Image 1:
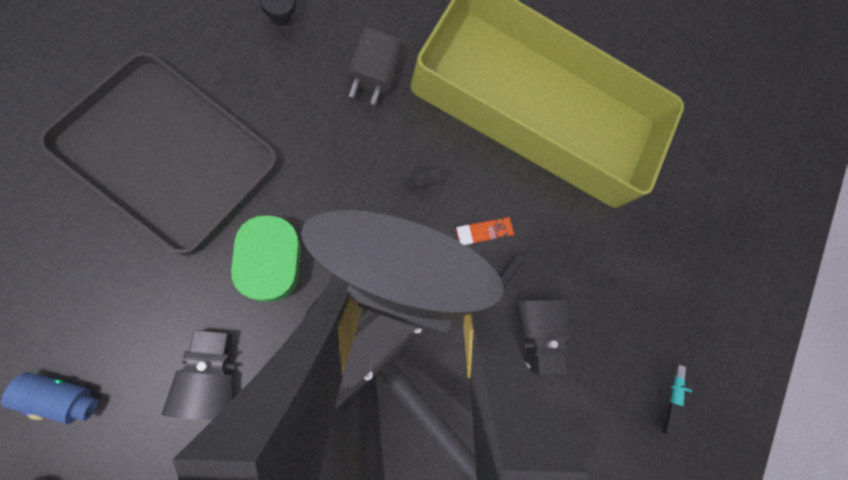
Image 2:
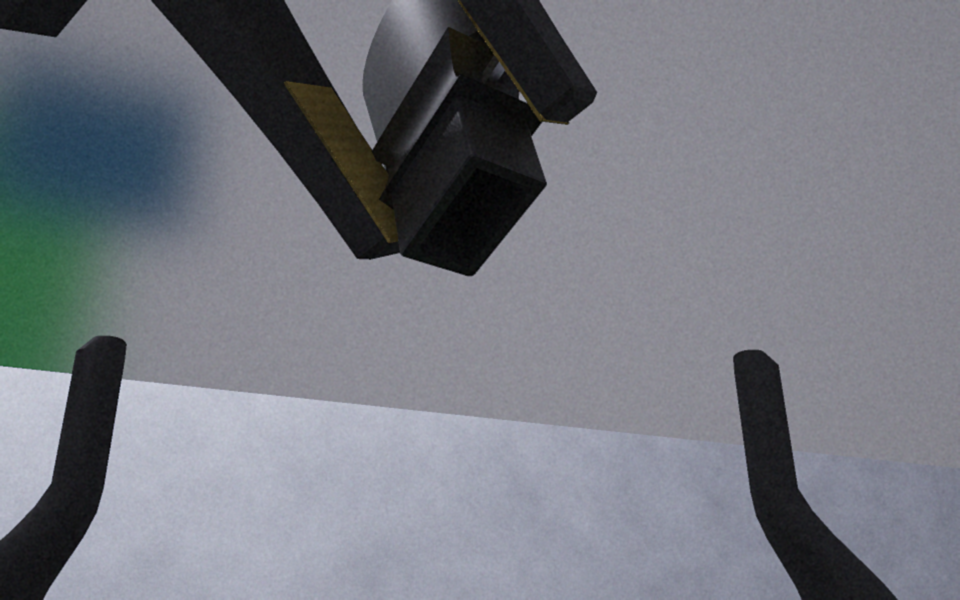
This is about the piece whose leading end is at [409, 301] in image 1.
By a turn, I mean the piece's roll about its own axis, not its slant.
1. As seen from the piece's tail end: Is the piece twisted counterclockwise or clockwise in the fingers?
Clockwise
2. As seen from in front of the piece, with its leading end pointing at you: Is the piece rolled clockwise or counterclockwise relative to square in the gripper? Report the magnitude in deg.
Counterclockwise, 18 degrees
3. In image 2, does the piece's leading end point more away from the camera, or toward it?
Toward
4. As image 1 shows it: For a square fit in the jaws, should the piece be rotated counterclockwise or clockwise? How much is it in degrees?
Counterclockwise, 18 degrees
